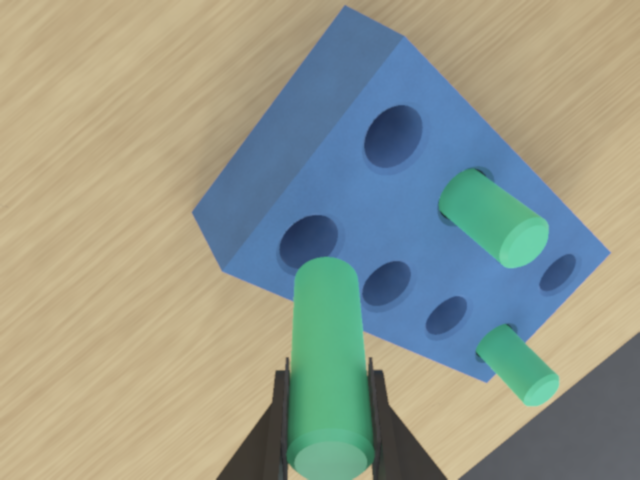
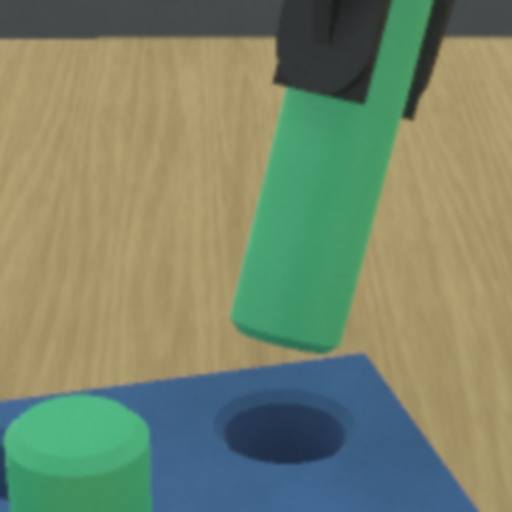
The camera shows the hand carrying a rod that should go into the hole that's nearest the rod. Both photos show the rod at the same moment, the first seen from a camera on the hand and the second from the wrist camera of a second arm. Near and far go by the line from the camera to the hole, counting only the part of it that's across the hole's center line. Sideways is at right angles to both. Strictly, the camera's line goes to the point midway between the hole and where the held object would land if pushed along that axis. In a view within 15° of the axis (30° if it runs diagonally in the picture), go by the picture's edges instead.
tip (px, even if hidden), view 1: [326, 278]
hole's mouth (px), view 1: [311, 245]
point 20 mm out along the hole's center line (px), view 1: [336, 278]
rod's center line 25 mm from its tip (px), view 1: [327, 331]
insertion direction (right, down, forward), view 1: [-0.42, -0.54, 0.73]
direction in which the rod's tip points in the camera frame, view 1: [-0.01, -0.58, 0.82]
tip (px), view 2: [282, 341]
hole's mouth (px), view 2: [285, 425]
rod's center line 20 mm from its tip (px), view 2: [309, 234]
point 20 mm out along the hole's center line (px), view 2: [287, 331]
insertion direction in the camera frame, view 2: [0.01, 0.83, 0.56]
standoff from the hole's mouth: 16.4 mm
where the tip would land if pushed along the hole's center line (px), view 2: [280, 417]
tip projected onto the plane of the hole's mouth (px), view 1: [306, 251]
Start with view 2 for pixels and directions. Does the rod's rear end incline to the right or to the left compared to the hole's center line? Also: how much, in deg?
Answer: 13° right
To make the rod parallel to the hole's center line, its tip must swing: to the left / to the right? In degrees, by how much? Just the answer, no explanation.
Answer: 13° right
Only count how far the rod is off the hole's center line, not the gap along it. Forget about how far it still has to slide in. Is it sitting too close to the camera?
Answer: No
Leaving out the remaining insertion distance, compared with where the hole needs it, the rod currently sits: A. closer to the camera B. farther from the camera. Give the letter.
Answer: B
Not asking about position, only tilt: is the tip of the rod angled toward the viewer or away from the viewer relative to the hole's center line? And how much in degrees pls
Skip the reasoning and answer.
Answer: 21° toward
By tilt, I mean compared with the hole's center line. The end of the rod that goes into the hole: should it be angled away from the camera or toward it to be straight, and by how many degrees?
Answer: Away from the camera, 21°
